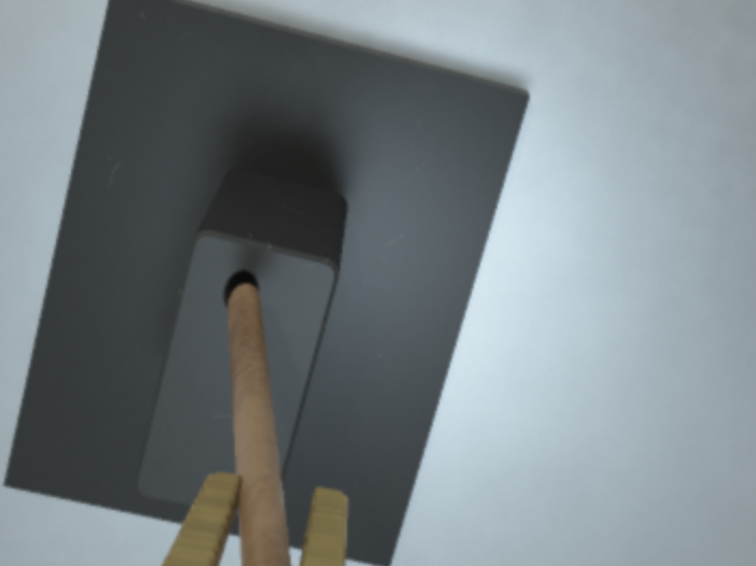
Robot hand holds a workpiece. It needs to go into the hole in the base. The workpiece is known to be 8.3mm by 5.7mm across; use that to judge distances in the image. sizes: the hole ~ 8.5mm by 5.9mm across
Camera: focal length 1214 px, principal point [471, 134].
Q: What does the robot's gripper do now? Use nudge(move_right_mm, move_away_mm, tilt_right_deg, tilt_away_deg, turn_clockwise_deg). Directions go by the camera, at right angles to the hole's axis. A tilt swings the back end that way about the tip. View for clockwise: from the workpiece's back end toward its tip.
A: nudge(-1.3, 2.3, -9, 1, 5)
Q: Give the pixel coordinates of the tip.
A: [244, 305]
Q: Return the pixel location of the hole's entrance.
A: [241, 292]
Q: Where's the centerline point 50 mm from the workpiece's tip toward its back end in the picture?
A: [256, 451]
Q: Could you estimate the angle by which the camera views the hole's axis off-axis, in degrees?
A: 22°
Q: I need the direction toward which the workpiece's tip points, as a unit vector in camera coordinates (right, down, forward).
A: [-0.21, -0.27, 0.94]
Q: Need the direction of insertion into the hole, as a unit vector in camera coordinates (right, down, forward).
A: [-0.06, -0.23, 0.97]
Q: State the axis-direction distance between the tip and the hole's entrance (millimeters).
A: 11.1 mm
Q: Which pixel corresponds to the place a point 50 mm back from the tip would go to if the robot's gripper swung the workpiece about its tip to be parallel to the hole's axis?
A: [200, 440]
